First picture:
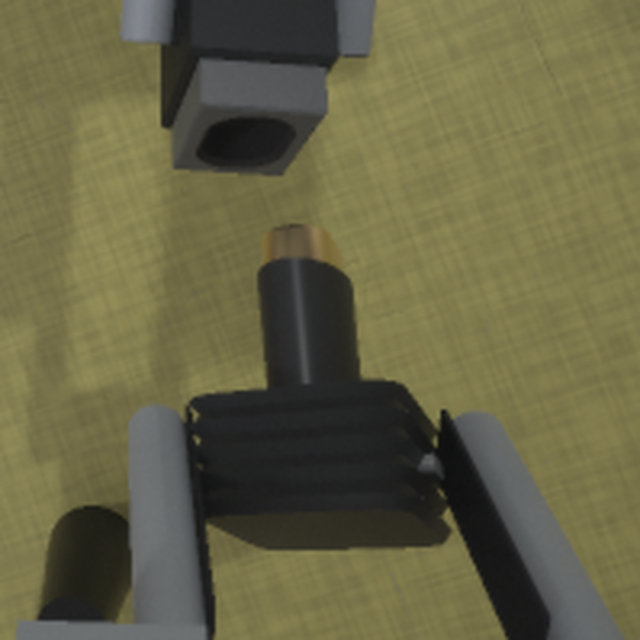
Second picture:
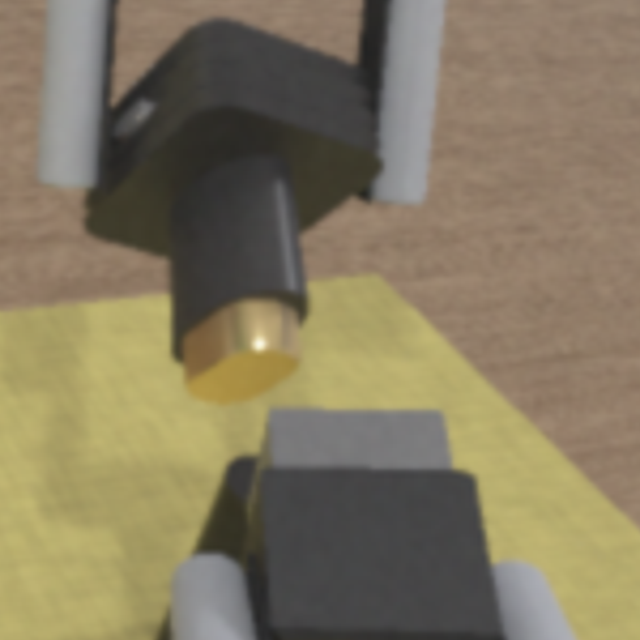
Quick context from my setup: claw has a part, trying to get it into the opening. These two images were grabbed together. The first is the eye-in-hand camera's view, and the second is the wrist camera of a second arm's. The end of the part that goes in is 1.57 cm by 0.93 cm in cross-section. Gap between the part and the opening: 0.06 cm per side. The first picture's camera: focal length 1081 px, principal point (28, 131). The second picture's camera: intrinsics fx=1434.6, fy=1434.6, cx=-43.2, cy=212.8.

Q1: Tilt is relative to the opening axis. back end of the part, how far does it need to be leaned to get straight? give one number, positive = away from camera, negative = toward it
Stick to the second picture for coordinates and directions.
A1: +5°
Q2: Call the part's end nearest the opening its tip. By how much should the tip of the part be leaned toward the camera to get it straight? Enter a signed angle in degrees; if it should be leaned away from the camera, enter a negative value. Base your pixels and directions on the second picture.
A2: 5°
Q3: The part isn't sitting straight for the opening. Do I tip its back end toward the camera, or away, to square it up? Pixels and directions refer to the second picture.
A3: Away
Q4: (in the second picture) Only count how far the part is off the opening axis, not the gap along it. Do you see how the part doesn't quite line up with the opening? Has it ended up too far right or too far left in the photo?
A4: It's ended up too far left.
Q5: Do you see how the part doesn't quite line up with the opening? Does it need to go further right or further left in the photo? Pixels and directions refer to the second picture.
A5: It needs to go further right.
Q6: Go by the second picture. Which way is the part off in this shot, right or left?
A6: It's off to the left.
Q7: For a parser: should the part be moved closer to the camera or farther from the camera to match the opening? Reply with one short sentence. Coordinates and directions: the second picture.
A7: It should be moved closer to the camera.
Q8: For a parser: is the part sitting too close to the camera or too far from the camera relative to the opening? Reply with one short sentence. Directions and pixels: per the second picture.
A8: It is too far from the camera.
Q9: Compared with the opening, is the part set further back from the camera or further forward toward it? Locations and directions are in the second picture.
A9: Further back
